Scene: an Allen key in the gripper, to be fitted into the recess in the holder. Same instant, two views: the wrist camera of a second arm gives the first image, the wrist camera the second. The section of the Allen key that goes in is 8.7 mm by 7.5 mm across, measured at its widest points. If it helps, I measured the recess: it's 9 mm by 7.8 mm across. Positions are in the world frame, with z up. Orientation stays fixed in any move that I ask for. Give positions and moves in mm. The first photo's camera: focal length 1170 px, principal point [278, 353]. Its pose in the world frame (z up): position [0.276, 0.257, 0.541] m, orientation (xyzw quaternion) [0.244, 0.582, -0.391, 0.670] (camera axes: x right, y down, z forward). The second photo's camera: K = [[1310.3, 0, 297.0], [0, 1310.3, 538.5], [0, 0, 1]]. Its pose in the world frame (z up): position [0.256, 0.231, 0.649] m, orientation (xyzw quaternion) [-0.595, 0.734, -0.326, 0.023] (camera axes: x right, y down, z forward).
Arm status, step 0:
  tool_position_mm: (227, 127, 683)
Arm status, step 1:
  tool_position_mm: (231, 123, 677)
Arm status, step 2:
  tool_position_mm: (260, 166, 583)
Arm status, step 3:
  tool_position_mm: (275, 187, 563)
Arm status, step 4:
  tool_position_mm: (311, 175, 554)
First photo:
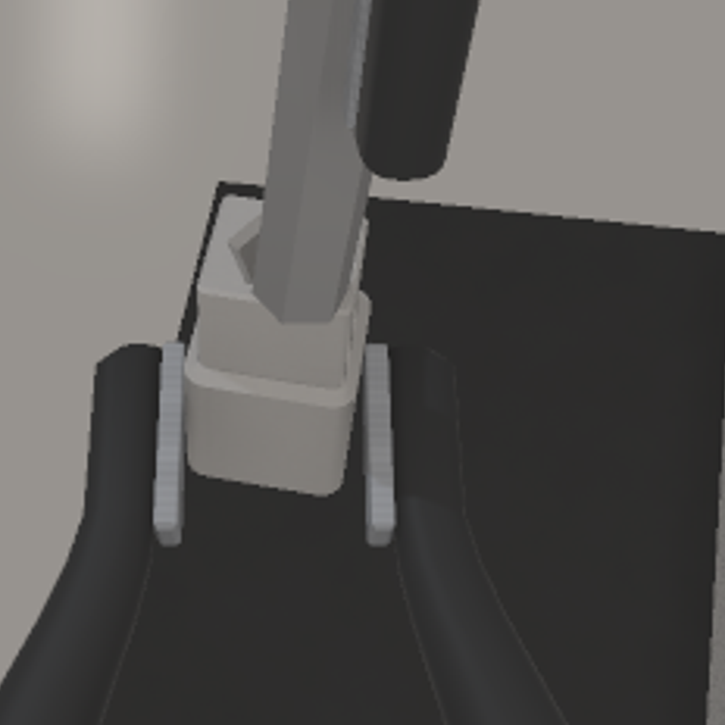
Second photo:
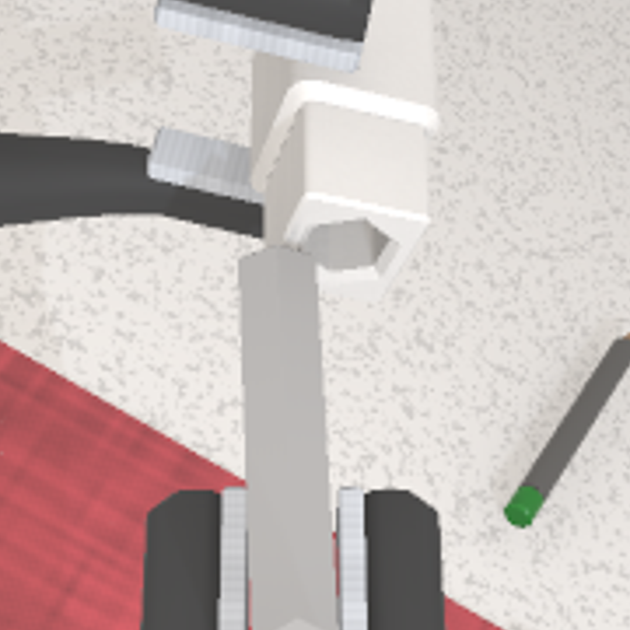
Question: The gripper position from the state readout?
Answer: (311, 175, 554)
